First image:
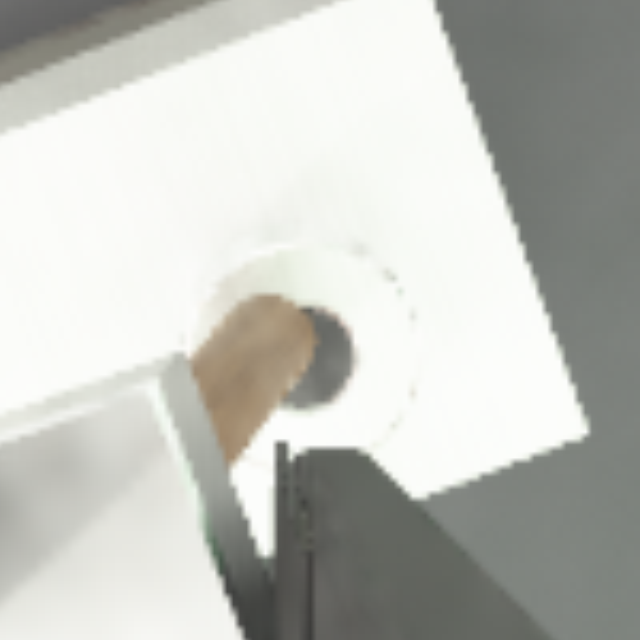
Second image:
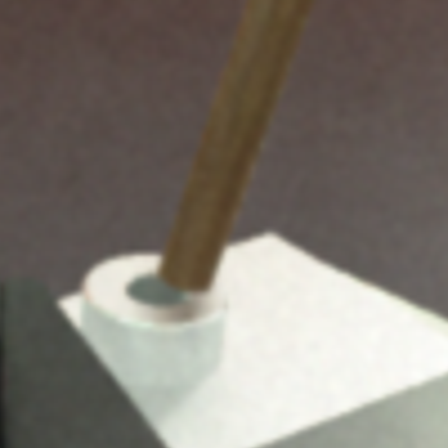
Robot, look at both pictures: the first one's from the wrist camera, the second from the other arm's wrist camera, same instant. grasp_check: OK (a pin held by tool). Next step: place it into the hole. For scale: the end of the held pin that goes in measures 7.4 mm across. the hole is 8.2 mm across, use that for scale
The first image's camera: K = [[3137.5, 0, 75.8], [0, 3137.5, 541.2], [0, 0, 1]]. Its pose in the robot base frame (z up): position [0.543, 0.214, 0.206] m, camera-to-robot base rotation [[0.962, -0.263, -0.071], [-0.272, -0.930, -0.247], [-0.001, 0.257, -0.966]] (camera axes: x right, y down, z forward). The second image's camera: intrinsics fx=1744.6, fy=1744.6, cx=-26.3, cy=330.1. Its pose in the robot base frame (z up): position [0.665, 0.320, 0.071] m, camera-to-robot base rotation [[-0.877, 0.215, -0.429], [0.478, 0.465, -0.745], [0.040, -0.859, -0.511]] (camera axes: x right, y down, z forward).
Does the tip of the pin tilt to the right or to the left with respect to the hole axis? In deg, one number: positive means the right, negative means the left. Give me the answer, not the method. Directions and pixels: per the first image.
+12
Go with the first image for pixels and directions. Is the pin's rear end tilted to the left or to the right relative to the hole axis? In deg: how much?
12° left
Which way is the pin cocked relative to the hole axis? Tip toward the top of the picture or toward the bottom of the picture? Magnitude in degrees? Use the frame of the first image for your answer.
1° down
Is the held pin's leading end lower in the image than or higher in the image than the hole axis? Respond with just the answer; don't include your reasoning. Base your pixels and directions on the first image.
Higher
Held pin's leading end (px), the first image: (268, 340)
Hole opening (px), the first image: (303, 359)
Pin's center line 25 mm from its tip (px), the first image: (215, 404)
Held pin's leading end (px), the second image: (184, 279)
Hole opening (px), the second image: (156, 289)
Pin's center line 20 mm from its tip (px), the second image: (233, 138)
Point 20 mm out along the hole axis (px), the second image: (171, 147)
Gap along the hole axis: 2.3 mm
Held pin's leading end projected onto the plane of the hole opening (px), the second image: (182, 294)
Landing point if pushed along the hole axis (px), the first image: (267, 334)
